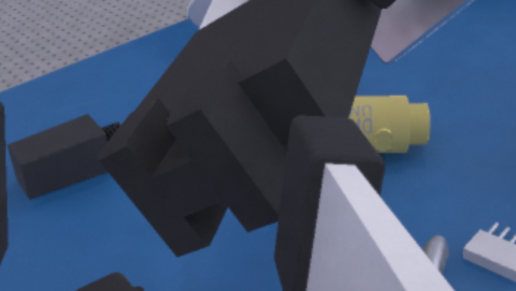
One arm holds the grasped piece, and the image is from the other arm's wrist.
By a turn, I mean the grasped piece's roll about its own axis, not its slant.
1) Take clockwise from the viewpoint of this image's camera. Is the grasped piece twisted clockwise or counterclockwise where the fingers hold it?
Clockwise

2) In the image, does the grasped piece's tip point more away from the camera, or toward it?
Toward
